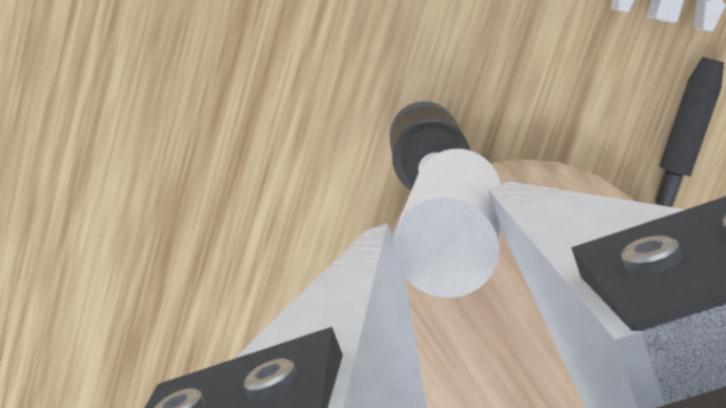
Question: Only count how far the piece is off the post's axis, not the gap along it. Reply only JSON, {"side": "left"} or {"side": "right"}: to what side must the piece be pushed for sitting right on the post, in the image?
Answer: {"side": "left"}
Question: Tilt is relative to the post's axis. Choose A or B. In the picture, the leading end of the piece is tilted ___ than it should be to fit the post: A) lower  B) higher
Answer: B
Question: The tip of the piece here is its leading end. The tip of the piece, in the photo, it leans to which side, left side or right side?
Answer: right
